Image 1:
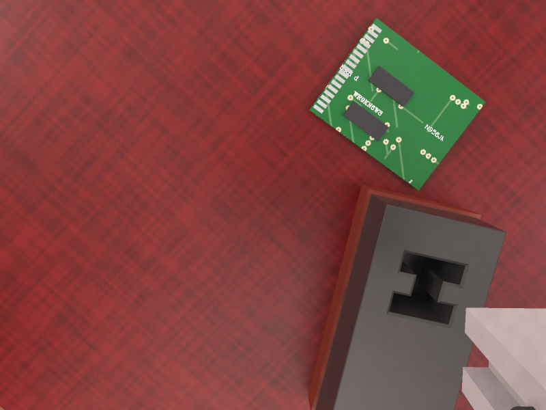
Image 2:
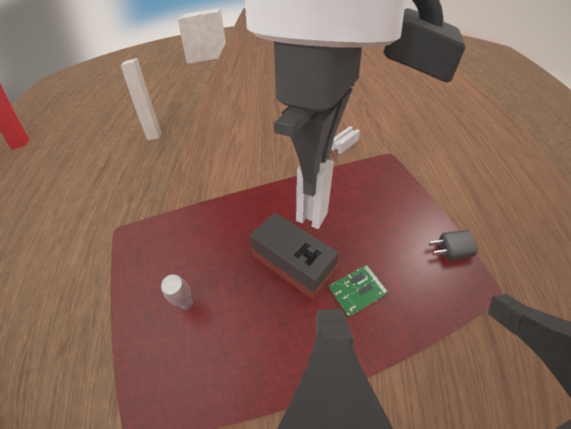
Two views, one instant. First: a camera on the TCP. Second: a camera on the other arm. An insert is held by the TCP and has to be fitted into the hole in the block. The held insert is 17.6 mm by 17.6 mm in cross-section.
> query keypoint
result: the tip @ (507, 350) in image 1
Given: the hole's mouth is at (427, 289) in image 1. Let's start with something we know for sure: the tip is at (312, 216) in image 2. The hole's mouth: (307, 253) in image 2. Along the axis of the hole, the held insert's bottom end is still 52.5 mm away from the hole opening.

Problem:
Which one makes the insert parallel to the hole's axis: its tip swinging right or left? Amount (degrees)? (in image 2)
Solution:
1° right
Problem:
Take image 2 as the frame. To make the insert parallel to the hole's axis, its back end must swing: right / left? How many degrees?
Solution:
1° left
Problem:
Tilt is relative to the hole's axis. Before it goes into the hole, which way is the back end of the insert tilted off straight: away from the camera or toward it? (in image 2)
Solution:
The back end is tilted 2° away from the camera.
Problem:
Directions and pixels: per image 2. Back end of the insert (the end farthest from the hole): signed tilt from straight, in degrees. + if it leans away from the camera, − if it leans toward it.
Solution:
2°
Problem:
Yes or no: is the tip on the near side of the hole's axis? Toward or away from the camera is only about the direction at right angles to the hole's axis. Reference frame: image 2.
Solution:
Yes
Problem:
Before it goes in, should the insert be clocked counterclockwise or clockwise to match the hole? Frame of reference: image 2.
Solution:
clockwise
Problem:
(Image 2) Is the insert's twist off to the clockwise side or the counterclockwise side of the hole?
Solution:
counterclockwise
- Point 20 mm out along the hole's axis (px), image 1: (449, 312)
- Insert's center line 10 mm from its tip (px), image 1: (527, 371)
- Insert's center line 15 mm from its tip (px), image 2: (313, 202)
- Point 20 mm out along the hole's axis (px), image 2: (308, 240)
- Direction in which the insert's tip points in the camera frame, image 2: [0.02, 0.68, 0.73]
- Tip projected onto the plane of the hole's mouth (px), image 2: (310, 255)
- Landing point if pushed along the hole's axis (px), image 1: (431, 278)
